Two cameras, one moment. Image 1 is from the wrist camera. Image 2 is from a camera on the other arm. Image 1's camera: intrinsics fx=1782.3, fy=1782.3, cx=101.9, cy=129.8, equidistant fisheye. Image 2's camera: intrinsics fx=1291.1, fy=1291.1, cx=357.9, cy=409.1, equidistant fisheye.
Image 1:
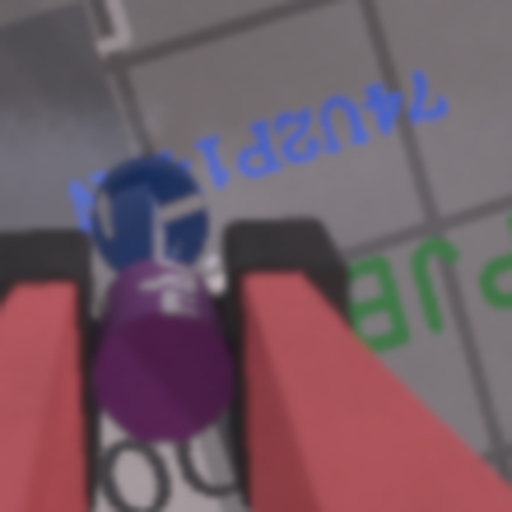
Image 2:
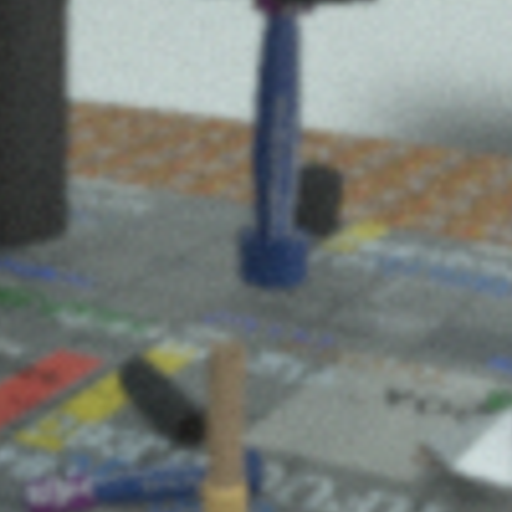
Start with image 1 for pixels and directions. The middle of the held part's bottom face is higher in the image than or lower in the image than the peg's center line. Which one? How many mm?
12.0 mm higher
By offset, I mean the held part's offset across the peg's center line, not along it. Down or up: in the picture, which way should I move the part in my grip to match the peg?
down
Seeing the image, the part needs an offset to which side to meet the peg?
The right
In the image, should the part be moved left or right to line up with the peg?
Right
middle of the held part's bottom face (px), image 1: x=148, y=211
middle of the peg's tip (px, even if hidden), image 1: x=161, y=303
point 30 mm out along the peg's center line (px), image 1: x=164, y=371
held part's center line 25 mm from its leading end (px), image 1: x=153, y=262
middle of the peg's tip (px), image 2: x=226, y=346
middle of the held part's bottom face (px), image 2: x=272, y=277
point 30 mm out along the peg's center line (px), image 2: x=231, y=172
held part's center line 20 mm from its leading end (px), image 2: x=276, y=165
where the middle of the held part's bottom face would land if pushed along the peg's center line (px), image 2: x=270, y=327
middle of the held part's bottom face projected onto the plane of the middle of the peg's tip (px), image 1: x=148, y=197
